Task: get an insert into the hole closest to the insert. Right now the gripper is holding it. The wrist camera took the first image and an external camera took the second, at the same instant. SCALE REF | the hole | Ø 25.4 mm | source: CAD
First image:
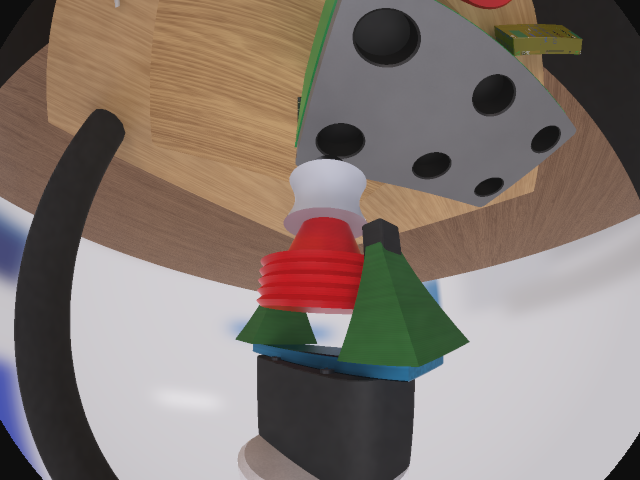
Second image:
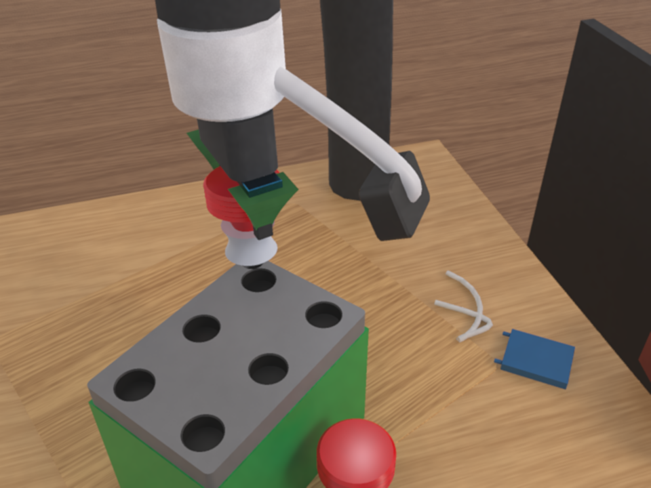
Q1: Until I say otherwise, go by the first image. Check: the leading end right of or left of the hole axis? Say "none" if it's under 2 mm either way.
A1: left
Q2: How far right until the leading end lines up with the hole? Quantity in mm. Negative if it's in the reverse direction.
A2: 6.7
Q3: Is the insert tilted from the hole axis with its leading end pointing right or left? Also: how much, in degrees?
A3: 2.6° right
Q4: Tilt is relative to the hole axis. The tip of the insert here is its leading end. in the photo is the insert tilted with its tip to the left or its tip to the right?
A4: right
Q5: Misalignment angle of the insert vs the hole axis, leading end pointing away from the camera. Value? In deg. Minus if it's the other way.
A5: -2.6
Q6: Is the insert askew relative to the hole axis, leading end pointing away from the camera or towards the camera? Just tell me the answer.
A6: towards
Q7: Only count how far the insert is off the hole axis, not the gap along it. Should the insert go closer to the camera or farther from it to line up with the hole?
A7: Closer
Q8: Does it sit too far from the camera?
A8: Yes.
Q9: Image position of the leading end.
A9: (328, 165)
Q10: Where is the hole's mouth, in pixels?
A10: (340, 142)
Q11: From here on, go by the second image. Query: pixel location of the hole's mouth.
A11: (258, 280)
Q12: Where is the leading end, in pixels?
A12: (252, 262)
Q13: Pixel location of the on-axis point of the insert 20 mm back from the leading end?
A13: (250, 241)
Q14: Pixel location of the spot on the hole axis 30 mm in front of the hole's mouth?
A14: (255, 250)
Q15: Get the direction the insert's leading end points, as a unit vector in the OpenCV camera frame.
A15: [0.04, 0.80, 0.60]
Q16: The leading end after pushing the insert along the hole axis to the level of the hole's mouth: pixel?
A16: (253, 272)
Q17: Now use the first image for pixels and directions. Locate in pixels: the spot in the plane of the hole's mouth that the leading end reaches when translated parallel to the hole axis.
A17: (328, 151)
